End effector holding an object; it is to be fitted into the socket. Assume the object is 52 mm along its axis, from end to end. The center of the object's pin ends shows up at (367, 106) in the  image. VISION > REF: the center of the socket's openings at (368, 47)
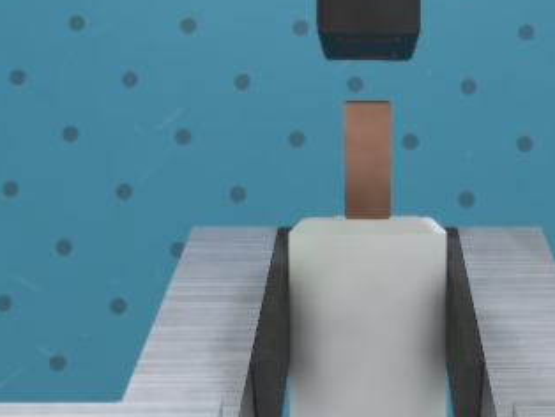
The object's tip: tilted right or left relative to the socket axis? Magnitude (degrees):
0°
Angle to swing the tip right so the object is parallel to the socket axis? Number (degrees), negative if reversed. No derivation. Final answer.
0
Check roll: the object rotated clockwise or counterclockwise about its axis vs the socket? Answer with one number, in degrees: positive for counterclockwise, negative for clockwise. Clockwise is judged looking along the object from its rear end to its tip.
0
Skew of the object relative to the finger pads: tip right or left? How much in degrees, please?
0°
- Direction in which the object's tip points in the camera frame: [0.00, -1.00, -0.04]
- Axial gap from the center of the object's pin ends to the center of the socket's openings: 8 mm
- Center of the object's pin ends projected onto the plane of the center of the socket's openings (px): (367, 47)
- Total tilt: 0°
